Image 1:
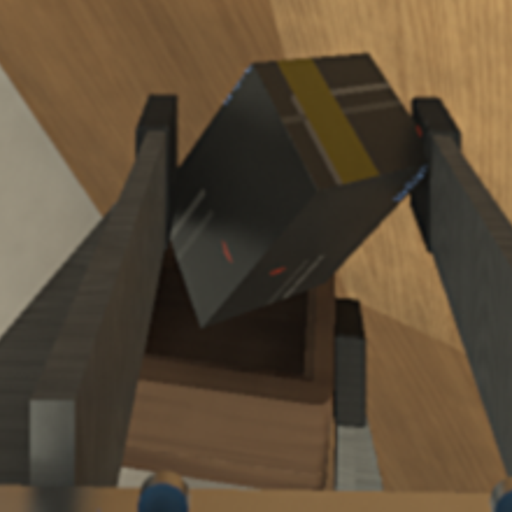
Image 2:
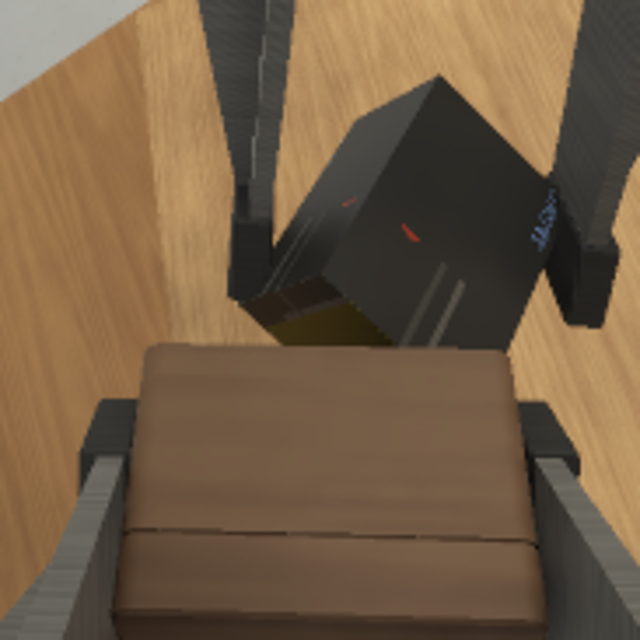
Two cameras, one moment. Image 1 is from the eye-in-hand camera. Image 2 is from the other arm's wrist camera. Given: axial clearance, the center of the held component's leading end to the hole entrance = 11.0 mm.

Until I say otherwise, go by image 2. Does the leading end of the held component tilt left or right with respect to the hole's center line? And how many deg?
left, 27.5°
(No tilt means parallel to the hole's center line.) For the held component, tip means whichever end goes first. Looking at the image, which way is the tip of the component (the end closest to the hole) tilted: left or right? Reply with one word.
left
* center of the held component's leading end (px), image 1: (241,241)
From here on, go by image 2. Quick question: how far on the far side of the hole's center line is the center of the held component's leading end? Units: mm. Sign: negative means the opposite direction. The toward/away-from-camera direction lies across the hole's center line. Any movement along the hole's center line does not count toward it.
2
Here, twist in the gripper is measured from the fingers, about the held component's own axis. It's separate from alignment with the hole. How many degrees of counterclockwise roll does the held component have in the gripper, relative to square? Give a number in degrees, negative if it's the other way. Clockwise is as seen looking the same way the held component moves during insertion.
29.6
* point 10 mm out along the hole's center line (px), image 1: (220,250)
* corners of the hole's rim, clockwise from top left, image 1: (154,206), (311,224), (304,369), (115,343)
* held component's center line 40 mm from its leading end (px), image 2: (443,187)
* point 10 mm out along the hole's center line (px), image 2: (324,359)
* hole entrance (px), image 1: (221,279)
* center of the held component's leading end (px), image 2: (351,360)
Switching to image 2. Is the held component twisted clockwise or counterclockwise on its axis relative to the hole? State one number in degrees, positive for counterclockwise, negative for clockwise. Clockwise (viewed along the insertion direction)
36.7
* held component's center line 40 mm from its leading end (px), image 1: (328,134)
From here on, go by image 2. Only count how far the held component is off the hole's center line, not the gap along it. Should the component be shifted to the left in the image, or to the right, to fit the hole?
It should be shifted to the left.
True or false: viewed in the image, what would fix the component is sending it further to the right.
False
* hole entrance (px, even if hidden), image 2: (324,418)
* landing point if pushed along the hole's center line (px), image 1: (241,273)
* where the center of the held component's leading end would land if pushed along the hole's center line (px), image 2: (353,425)
